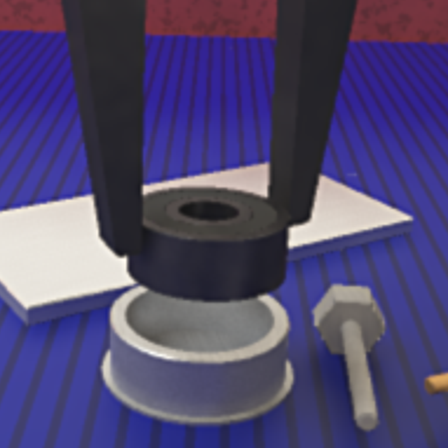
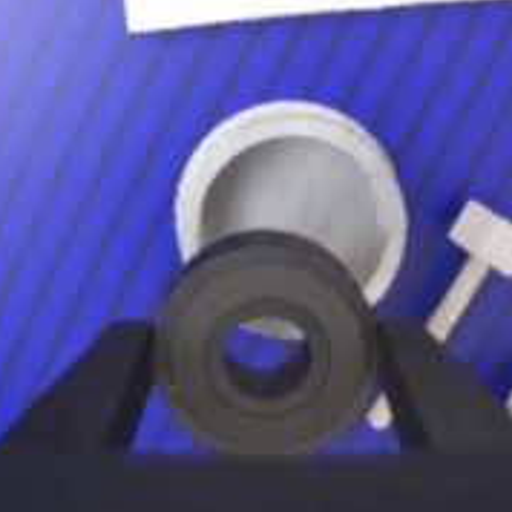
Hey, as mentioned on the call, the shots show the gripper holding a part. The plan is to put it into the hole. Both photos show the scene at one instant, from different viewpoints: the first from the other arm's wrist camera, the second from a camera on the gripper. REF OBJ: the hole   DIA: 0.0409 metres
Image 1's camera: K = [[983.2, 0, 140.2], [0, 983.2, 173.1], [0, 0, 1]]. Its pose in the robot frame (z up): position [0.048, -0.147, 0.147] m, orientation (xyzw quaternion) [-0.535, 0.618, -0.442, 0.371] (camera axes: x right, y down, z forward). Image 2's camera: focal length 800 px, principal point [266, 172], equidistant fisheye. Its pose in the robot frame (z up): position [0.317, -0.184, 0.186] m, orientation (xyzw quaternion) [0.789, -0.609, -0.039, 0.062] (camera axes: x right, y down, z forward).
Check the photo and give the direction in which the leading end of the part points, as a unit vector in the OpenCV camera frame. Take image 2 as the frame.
[-0.04, -0.11, 0.99]
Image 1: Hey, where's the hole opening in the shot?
[199, 315]
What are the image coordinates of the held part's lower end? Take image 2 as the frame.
[263, 332]
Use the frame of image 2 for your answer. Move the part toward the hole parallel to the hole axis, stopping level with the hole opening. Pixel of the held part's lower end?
[262, 298]
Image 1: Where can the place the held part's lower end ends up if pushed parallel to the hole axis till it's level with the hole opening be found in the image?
[202, 344]
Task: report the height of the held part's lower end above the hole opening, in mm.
22
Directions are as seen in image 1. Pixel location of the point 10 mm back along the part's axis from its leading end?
[207, 231]
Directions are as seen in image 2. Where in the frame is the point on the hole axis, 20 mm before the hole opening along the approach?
[298, 254]
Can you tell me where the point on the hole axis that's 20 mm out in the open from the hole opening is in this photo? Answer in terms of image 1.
[201, 248]
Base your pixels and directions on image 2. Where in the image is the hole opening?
[293, 231]
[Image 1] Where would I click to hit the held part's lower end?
[205, 269]
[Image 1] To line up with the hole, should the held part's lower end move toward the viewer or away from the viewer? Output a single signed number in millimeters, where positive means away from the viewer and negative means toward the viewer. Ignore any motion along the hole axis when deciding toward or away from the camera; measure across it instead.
16
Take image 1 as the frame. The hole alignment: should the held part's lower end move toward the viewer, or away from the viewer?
Away
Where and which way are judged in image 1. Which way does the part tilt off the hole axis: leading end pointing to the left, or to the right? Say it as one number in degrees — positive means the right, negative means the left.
-1
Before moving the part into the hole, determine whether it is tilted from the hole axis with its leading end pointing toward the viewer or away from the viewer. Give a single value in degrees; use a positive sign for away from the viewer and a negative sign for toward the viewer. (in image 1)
-3
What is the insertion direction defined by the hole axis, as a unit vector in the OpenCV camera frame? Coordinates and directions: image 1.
[-0.01, 0.94, 0.33]
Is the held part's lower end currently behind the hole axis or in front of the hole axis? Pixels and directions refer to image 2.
Behind
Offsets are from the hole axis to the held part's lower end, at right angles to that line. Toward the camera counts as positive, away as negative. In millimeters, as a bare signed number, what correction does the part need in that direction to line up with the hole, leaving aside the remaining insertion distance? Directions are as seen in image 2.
14
